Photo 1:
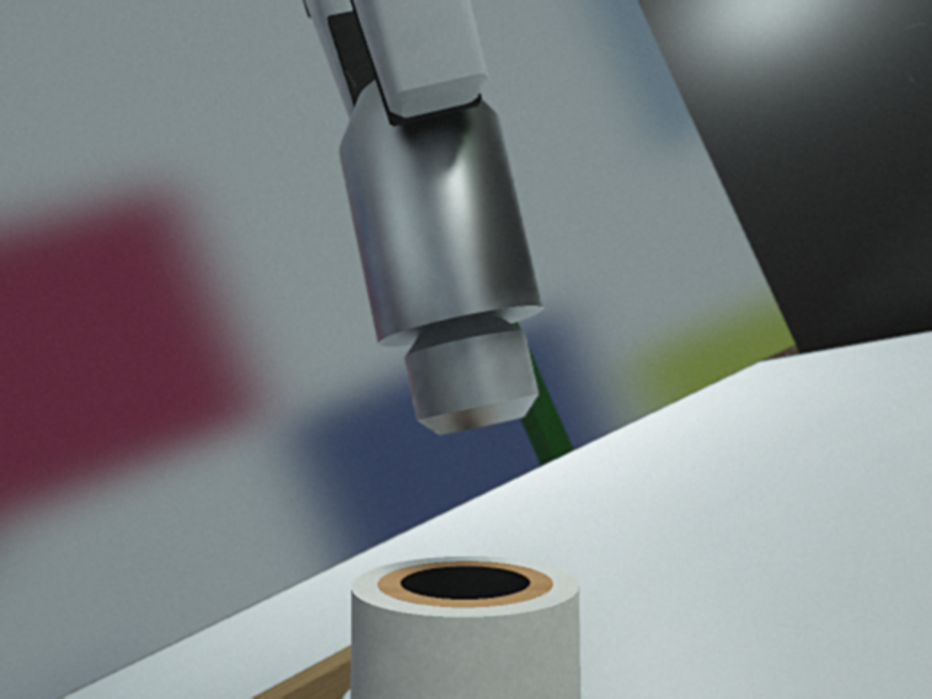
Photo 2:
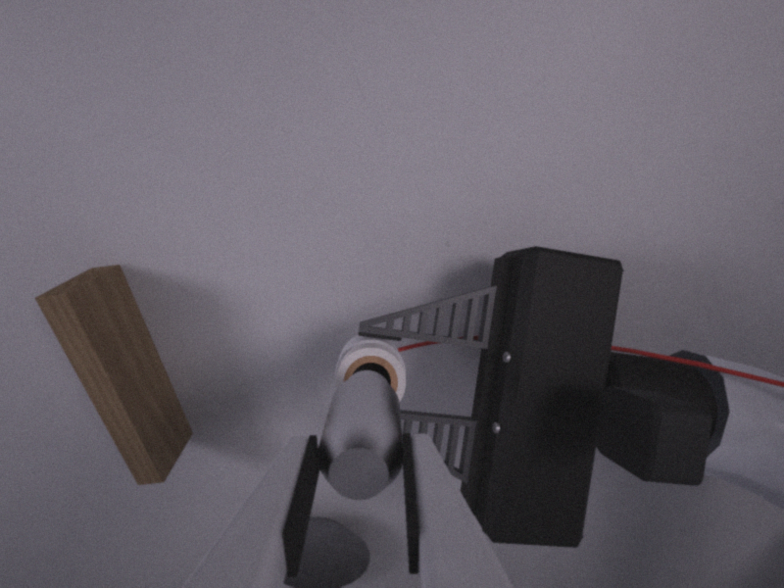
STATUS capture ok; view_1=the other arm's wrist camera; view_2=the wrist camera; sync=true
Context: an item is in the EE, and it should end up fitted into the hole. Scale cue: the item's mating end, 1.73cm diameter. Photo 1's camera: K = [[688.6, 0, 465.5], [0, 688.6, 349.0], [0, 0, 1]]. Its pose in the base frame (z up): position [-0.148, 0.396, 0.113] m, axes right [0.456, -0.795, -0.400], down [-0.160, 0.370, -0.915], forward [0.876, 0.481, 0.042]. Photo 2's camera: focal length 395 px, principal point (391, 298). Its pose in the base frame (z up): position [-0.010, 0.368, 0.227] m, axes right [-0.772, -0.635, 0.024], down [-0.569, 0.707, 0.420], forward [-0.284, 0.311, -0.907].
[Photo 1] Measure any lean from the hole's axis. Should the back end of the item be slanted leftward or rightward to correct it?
It should be slanted rightward.
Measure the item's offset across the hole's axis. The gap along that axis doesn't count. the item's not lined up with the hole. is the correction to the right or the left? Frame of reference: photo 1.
to the left
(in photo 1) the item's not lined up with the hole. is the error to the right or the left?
to the right
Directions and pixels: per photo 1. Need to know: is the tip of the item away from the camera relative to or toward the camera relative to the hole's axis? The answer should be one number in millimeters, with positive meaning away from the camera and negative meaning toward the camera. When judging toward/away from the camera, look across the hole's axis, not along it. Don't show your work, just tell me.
1.9
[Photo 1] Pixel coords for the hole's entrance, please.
(465, 581)
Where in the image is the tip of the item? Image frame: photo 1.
(481, 425)
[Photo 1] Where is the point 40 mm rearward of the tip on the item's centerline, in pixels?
(422, 152)
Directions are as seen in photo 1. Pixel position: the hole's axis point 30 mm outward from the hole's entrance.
(464, 358)
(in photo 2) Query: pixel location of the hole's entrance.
(370, 382)
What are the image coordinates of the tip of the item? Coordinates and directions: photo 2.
(367, 389)
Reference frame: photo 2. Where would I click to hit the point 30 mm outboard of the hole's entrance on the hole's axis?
(371, 402)
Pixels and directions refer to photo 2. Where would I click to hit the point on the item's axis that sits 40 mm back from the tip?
(360, 453)
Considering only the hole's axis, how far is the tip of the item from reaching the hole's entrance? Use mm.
20.7 mm
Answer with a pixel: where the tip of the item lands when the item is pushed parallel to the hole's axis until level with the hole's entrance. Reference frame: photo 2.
(367, 376)
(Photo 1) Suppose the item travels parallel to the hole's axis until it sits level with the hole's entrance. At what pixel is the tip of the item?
(482, 577)
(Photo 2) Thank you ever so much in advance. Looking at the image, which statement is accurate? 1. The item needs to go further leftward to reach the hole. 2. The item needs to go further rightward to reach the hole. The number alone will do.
2
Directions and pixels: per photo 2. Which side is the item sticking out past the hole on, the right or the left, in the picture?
left
